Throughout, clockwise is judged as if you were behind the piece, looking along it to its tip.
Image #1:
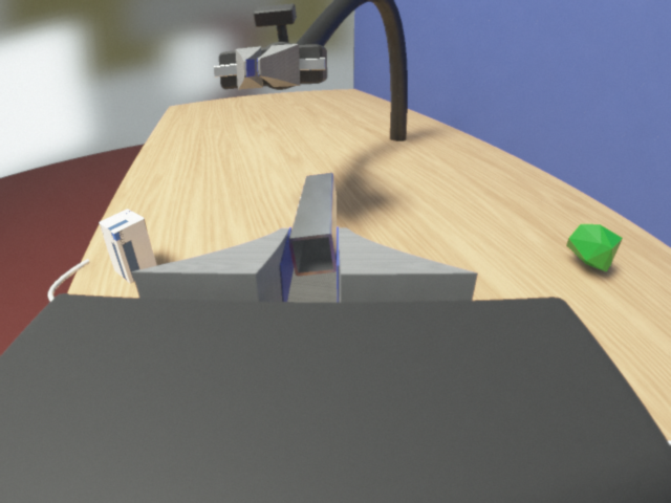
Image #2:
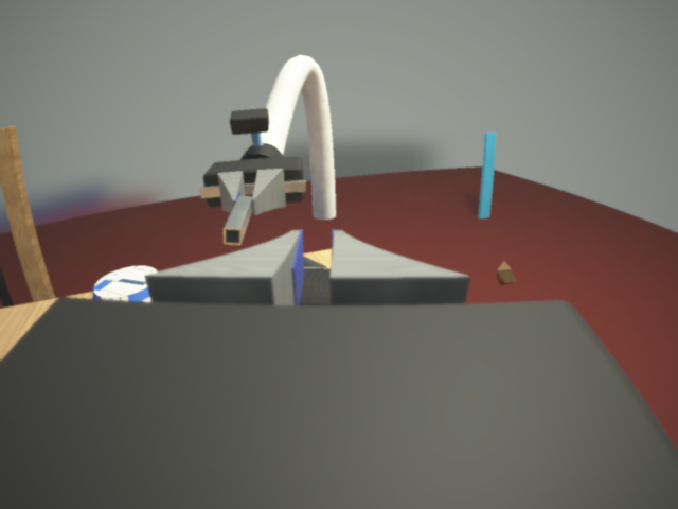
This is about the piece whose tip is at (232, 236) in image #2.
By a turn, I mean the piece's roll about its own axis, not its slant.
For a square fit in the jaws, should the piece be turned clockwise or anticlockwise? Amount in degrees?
7° clockwise
